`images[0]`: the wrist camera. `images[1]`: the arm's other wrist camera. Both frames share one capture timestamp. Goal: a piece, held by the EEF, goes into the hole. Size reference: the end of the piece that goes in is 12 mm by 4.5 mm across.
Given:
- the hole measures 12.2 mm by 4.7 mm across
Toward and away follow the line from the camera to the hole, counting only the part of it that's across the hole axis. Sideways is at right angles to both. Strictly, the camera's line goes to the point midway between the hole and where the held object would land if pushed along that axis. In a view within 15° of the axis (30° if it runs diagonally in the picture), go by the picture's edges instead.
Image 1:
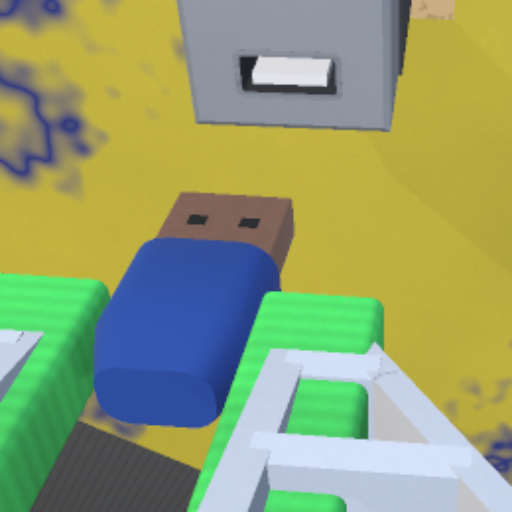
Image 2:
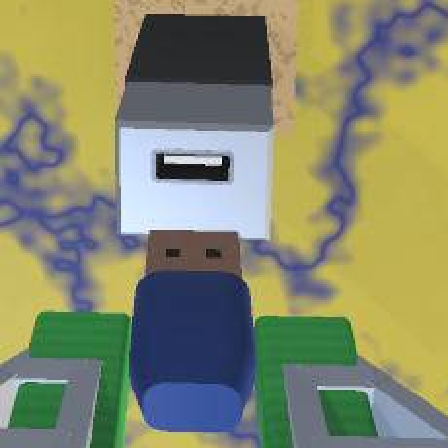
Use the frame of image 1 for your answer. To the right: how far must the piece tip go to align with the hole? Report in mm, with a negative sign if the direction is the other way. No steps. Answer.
0.3

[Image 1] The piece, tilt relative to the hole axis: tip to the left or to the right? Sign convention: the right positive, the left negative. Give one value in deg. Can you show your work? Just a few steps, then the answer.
Tip at (238, 212)
30 mm back along its center line: (156, 396)
If it were straight, that would be at (172, 404)
The difference has a component of 17.6 px to the left
At about 12.4 px/mm, that's 17.6 / 12.4 = 1.4 mm
Its back end leans asin(1.4 / 30) = 3° that way, so its tip points to the right
So: 3

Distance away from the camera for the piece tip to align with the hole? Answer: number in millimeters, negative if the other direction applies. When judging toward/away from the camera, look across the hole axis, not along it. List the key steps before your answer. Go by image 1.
Image 1: tip at (238, 212), hole at (288, 75)
Image 2: tip at (193, 243), hole at (192, 167)
Let g be the gap along the axis, d the offset away from image 1's camera, and s the offset to the right in image 1
s ≈ -0.3 mm
In image 1 it looks 15.0 mm out along the axis: 0.44 g + 0.9 d = 15.0
In image 2 it looks 10.1 mm out along the axis: 0.45 g - 0.85 d - 0.27 s = 10.1
Solving: g = 27.9 mm, d = 3.0 mm
So: -3.0

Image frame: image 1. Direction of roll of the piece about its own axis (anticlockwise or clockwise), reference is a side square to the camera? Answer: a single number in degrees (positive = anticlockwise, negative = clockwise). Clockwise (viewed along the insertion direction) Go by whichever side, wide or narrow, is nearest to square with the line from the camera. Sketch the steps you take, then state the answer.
Across its tip, its midline runs from (183, 208) to (293, 215)
Square to the camera, that would run from (185, 186) to (290, 237)
So it's rolled about 26° anticlockwise
So: 26
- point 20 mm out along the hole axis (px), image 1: (262, 152)
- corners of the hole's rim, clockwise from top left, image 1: (238, 55), (335, 59), (336, 95), (242, 91)
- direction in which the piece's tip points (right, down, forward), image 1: [0.08, -0.67, 0.74]
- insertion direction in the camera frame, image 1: [0.04, -0.69, 0.72]
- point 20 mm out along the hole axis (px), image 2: (186, 229)
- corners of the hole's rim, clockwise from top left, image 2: (155, 152), (229, 155), (229, 181), (155, 178)
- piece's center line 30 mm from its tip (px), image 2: (191, 405)
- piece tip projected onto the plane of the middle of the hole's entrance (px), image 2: (201, 152)
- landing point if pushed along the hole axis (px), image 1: (278, 95)

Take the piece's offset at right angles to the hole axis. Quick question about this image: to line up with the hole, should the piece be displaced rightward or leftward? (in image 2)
It should be displaced leftward.

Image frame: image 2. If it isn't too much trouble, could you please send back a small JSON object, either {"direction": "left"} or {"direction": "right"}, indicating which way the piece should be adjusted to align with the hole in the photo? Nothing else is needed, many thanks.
{"direction": "left"}

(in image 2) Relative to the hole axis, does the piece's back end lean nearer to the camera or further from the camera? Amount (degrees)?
further, 1 deg
